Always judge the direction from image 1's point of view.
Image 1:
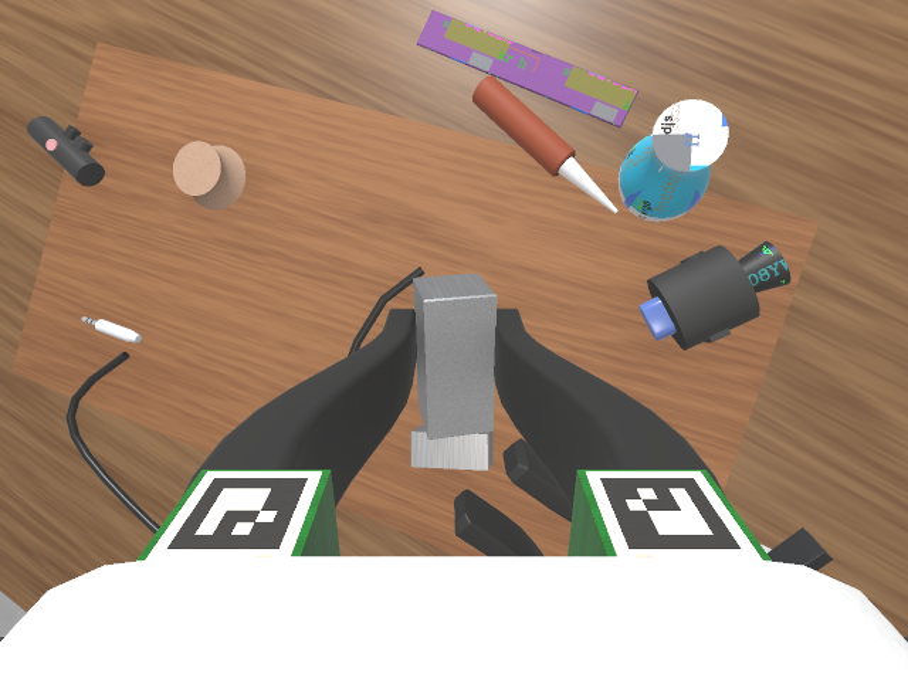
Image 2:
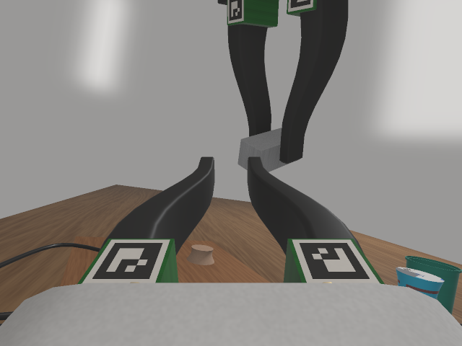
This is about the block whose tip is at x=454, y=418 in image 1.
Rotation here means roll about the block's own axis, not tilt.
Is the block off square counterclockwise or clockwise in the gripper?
counterclockwise
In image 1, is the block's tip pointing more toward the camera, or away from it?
away
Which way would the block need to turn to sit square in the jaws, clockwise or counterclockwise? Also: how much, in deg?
clockwise, 12°
